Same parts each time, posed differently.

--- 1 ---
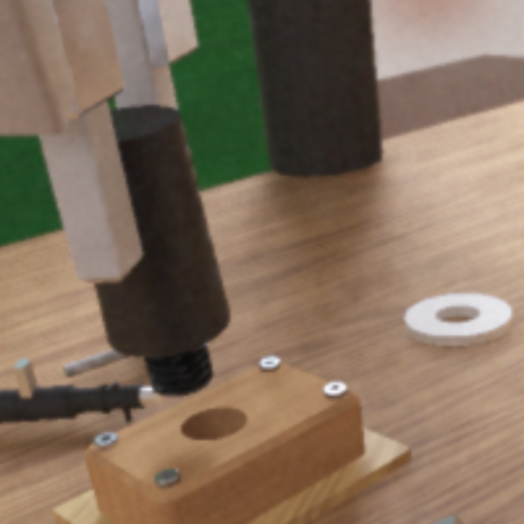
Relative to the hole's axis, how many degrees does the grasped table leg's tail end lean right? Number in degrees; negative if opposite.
-2.0

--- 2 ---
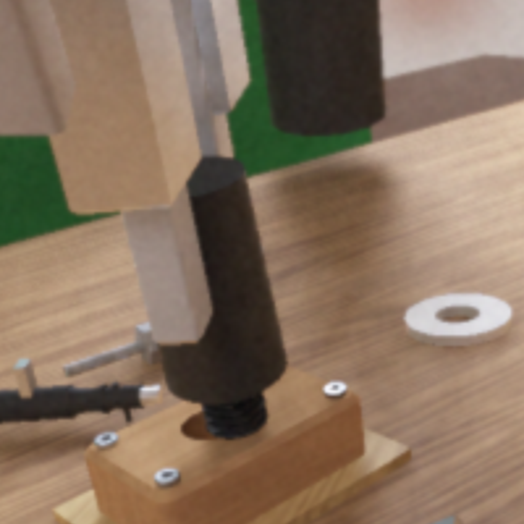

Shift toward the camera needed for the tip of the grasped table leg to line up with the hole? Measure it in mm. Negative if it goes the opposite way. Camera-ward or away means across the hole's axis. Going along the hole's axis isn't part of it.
-3.2

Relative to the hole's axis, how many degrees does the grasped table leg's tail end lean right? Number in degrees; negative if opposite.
-1.8

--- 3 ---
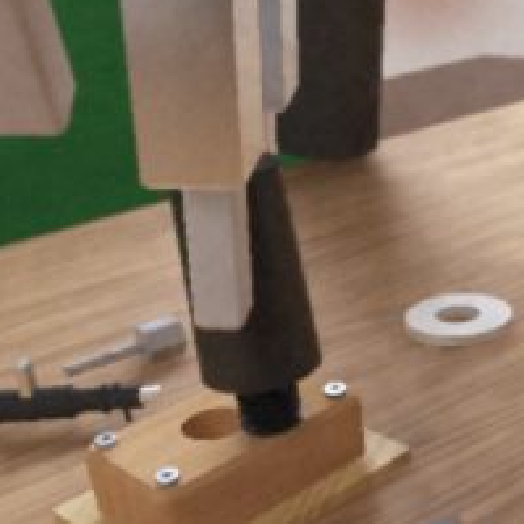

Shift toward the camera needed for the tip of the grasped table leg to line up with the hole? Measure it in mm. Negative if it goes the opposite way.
-5.4

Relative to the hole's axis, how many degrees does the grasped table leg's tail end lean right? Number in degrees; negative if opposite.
-1.9

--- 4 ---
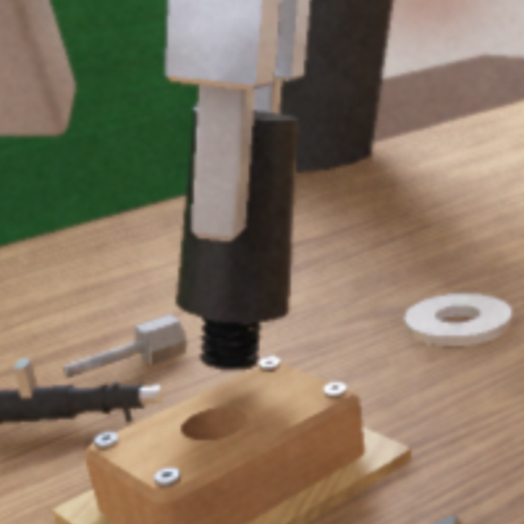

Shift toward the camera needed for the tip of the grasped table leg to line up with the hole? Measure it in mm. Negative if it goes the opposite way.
18.9

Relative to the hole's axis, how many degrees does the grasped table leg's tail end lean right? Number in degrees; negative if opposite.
12.8

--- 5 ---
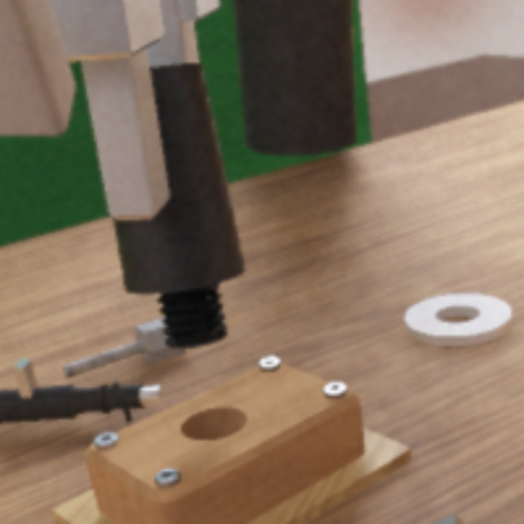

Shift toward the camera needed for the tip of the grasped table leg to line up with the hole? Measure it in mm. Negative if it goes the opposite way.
6.2

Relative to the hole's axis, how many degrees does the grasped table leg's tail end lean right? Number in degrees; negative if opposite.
-0.1

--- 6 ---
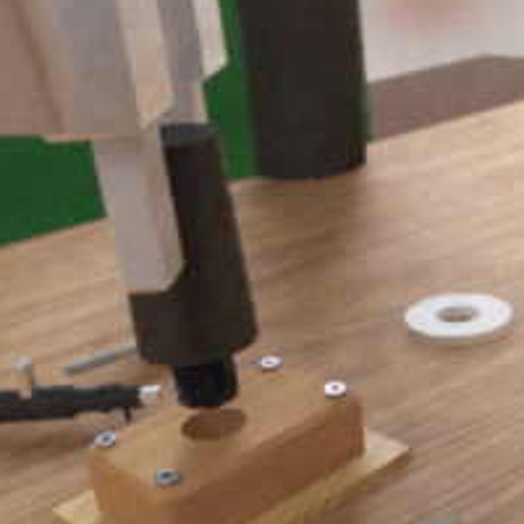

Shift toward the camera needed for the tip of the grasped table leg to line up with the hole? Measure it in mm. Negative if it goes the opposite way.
0.0

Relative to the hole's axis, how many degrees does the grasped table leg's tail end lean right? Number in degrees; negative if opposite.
0.0

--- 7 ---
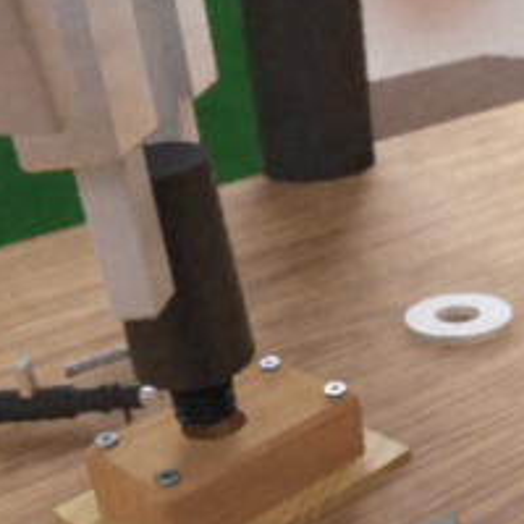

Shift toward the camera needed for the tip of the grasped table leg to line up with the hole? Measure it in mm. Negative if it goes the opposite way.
-2.1

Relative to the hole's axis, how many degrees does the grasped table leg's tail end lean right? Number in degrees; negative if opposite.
-1.7

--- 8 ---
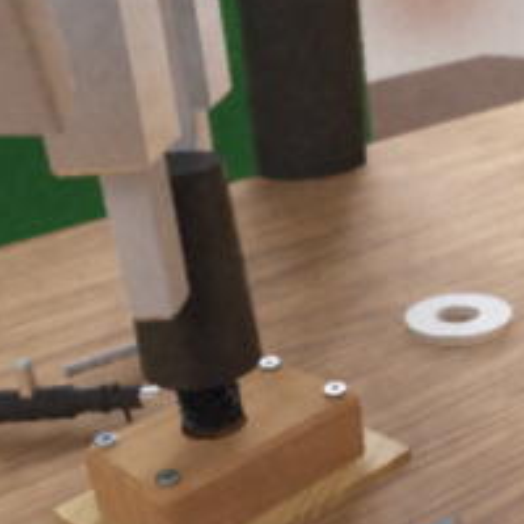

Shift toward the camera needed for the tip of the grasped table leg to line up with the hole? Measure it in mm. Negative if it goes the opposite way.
-0.1

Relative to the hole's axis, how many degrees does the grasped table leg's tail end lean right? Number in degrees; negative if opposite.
0.1
